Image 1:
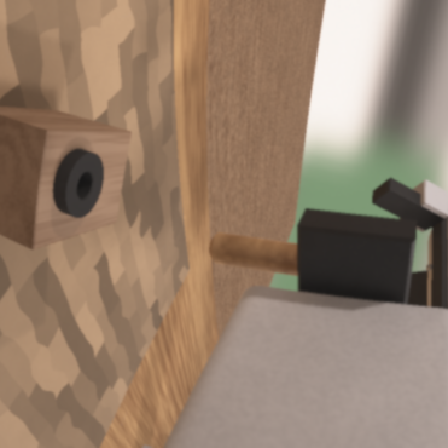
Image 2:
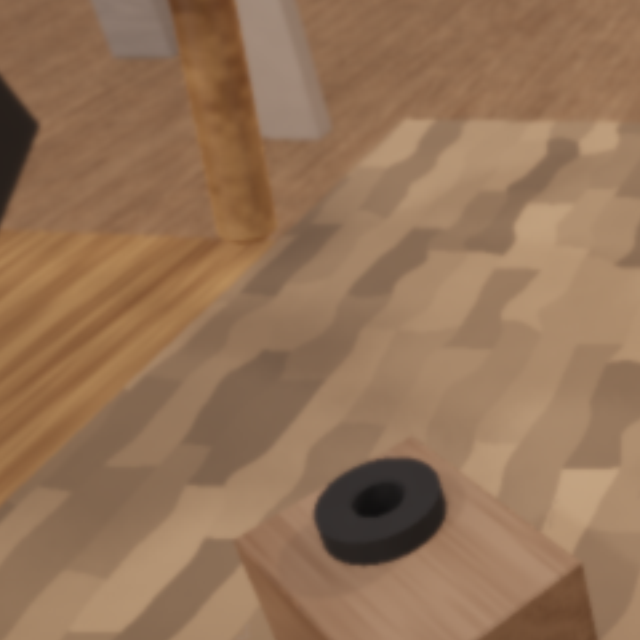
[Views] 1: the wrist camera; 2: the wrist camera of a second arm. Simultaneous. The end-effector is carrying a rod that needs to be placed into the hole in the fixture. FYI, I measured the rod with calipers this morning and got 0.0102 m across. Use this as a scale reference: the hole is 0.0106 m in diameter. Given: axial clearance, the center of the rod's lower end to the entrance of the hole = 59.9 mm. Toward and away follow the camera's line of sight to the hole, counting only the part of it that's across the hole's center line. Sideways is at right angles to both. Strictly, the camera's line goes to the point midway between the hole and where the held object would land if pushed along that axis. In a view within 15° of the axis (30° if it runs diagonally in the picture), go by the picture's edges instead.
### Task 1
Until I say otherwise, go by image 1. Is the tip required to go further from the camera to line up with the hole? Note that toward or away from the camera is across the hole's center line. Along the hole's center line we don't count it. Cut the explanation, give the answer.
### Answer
Yes
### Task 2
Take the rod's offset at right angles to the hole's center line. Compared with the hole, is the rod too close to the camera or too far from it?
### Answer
Too close
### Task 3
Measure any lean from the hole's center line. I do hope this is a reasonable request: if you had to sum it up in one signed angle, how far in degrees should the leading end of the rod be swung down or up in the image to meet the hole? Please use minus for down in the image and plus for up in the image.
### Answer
+7°
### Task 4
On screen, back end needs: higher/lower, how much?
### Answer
Lower, 7°
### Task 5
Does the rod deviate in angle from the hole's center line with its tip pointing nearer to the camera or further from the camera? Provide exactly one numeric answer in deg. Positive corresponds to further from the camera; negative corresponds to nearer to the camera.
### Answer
+5
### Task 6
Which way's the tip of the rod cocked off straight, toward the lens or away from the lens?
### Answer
Away
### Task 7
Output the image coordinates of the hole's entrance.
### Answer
[85, 185]
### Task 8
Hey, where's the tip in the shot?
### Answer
[213, 246]
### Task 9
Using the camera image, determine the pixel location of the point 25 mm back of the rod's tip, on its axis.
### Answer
[286, 258]
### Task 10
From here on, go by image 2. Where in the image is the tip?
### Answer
[249, 237]
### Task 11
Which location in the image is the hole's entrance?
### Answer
[377, 497]
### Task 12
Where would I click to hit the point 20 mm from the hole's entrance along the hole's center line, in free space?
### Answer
[353, 422]
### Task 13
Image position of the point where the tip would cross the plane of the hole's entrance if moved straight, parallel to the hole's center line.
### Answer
[335, 483]
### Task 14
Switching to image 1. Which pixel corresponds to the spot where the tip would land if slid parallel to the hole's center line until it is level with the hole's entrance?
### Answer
[67, 197]
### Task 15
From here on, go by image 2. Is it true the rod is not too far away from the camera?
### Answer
No
